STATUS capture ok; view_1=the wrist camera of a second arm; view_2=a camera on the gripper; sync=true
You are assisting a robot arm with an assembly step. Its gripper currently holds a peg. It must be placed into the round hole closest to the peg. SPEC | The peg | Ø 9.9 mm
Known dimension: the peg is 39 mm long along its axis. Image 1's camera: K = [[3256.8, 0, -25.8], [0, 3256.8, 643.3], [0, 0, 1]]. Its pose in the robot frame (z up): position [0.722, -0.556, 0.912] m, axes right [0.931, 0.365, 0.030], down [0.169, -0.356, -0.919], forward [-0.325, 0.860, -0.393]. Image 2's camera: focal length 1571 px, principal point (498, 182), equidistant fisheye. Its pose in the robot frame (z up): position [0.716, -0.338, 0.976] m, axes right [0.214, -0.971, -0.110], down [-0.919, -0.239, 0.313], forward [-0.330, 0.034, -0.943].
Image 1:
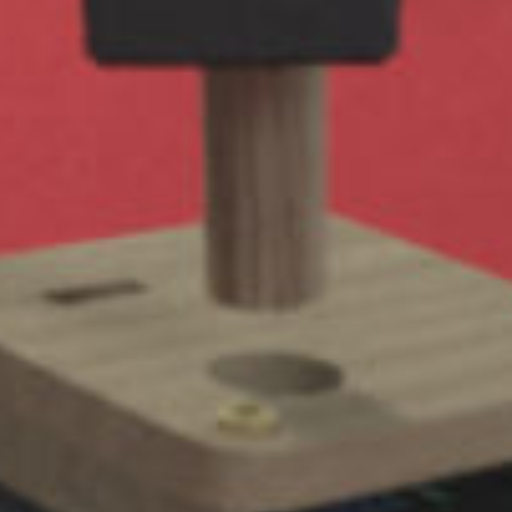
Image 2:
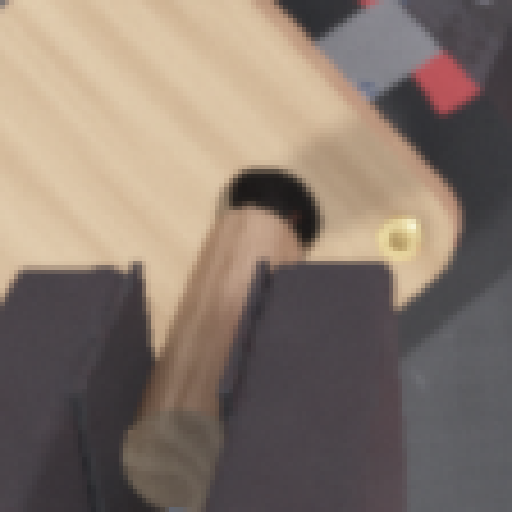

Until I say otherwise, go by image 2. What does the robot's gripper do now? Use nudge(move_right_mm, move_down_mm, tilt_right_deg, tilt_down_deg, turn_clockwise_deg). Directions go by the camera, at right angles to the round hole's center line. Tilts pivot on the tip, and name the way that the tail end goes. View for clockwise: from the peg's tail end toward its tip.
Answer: nudge(0.0, -1.3, -7, -4, 0)

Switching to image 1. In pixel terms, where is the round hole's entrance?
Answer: (276, 373)

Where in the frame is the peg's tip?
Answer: (266, 288)

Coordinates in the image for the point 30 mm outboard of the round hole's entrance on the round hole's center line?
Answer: (301, 7)

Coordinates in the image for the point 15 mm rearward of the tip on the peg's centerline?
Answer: (263, 111)

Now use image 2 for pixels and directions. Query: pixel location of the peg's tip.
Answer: (251, 254)

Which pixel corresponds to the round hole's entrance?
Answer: (268, 218)

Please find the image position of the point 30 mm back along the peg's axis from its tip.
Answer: (202, 407)

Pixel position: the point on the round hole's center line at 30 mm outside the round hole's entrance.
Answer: (183, 335)

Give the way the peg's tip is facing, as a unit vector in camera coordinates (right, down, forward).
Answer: [-0.01, -0.38, 0.93]

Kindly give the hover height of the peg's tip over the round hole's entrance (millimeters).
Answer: 7.1 mm

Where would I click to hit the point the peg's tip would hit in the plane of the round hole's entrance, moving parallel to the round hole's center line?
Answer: (268, 229)

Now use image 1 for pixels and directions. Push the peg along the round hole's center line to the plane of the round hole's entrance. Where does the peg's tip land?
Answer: (260, 371)

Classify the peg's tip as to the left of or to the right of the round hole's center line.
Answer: Left
